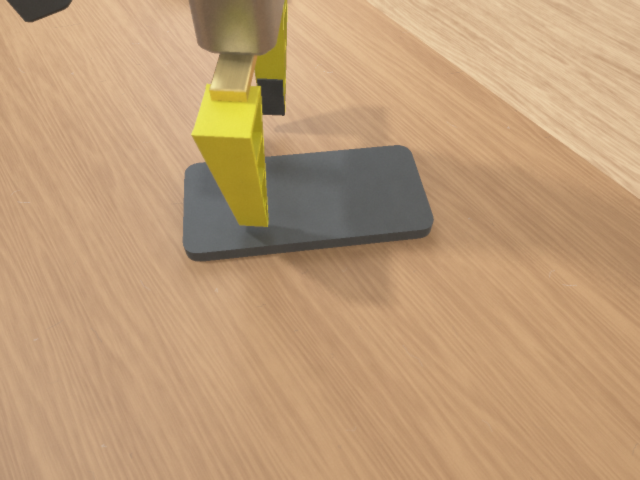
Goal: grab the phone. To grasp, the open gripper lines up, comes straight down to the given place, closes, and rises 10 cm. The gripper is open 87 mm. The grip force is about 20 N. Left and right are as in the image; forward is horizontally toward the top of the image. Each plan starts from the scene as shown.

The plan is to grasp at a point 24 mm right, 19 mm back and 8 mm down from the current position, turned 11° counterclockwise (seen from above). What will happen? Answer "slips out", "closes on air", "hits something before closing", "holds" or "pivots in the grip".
holds

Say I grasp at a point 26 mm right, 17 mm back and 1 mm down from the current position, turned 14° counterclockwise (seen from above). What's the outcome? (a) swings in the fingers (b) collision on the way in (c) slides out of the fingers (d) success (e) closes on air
e

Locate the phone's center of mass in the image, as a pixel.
[305, 199]

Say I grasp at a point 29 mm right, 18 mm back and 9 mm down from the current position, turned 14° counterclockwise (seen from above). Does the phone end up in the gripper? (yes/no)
yes

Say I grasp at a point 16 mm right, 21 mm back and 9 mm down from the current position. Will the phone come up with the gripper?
Yes.
